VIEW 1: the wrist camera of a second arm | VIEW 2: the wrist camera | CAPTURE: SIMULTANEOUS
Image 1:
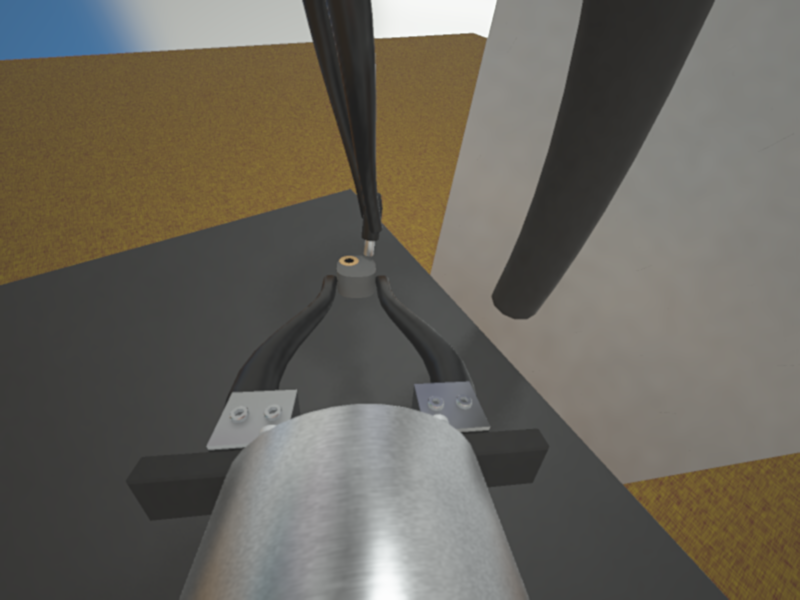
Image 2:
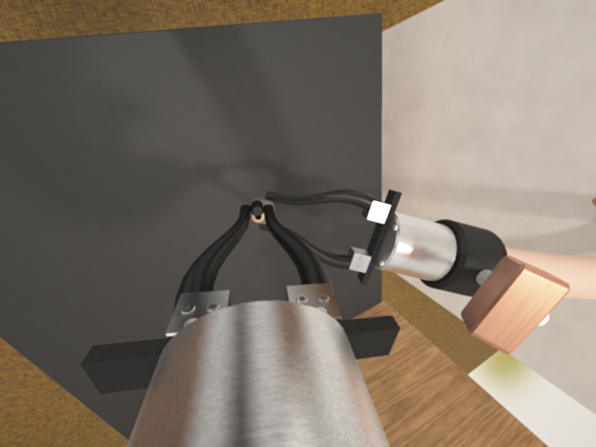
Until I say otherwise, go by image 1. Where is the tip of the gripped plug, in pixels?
(368, 255)
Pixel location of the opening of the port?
(349, 260)
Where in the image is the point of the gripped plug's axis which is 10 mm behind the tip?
(370, 239)
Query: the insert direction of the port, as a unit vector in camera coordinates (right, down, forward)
[-0.08, 0.80, 0.60]
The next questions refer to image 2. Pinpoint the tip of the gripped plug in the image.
(257, 204)
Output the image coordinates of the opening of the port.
(258, 216)
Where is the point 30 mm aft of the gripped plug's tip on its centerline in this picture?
(257, 210)
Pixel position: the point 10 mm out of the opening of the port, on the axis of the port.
(258, 219)
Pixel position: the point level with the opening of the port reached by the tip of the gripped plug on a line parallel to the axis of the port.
(256, 203)
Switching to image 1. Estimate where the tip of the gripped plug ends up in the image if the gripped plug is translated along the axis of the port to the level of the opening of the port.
(368, 257)
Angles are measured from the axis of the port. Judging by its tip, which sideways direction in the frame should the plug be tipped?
Right
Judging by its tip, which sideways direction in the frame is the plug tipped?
Left
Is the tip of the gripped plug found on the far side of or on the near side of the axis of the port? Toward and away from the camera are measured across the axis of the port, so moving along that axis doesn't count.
far side
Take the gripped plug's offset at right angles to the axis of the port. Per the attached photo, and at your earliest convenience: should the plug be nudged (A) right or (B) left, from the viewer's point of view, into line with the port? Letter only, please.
B
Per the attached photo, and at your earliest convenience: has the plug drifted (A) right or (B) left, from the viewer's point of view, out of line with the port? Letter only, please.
A
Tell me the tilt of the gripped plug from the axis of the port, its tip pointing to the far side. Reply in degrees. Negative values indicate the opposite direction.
-1
